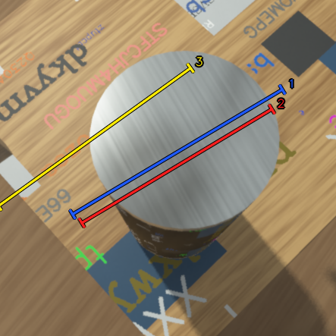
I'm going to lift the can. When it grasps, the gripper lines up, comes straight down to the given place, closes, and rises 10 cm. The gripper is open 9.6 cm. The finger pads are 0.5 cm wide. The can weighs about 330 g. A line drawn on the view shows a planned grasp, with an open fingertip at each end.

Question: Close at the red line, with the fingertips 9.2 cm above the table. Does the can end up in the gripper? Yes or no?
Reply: Yes
